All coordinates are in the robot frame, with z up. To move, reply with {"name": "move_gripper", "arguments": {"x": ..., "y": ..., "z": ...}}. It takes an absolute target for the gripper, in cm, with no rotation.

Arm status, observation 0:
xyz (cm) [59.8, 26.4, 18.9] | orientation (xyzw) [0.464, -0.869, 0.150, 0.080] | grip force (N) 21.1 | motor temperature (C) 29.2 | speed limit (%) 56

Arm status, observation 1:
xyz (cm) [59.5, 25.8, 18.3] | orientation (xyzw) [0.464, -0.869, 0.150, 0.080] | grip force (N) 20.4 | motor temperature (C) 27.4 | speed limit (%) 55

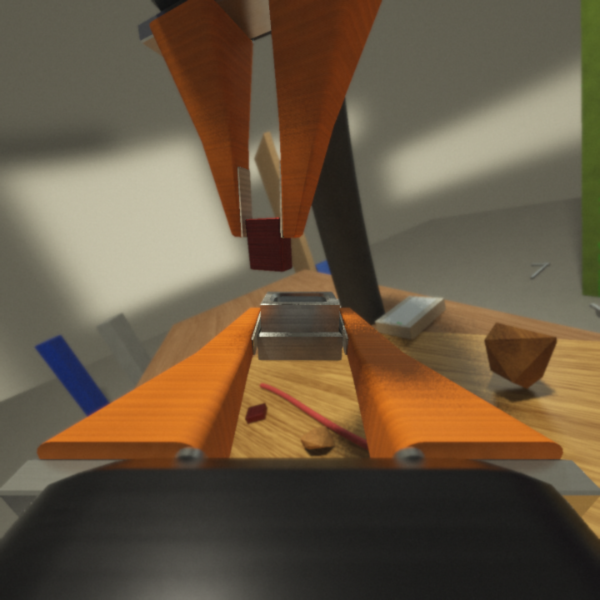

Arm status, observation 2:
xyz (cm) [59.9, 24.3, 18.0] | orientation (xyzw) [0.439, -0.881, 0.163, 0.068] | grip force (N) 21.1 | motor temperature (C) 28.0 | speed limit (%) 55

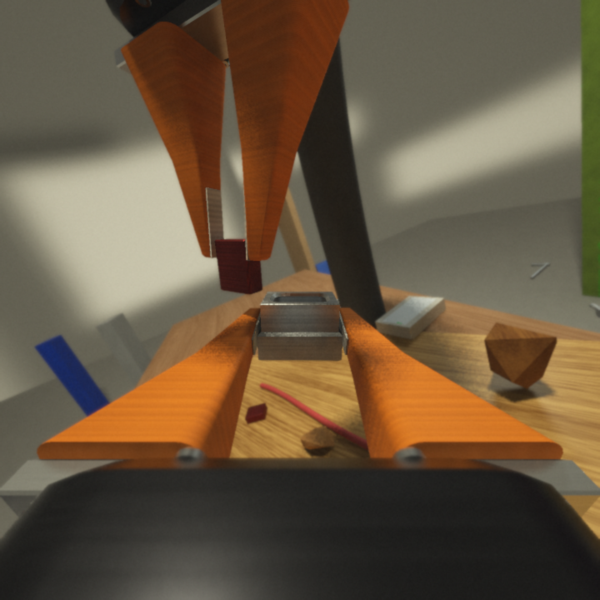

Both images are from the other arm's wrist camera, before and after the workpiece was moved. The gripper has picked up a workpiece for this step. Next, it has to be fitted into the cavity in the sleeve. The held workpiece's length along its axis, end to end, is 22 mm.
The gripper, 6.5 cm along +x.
{"name": "move_gripper", "arguments": {"x": 66.4, "y": 24.3, "z": 18.0}}

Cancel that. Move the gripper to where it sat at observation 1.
{"name": "move_gripper", "arguments": {"x": 59.5, "y": 25.8, "z": 18.3}}

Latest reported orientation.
[0.439, -0.881, 0.163, 0.068]
